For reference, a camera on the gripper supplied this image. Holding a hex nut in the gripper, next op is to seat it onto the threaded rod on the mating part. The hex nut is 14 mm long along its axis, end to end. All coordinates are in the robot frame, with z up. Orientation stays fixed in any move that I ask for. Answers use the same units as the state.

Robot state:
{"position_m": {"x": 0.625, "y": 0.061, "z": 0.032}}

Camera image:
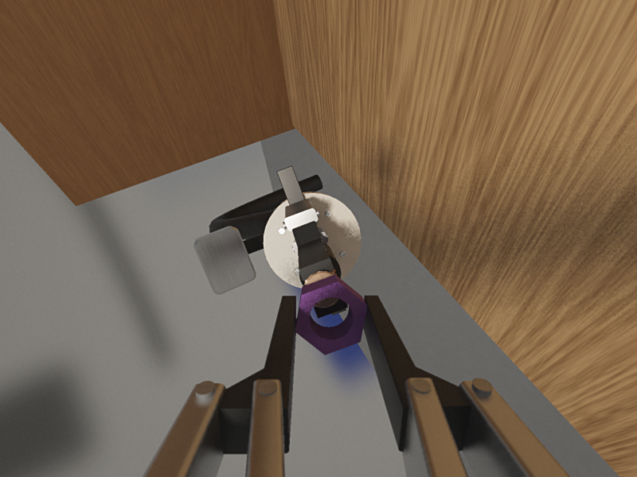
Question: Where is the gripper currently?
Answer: {"x": 0.625, "y": 0.061, "z": 0.032}
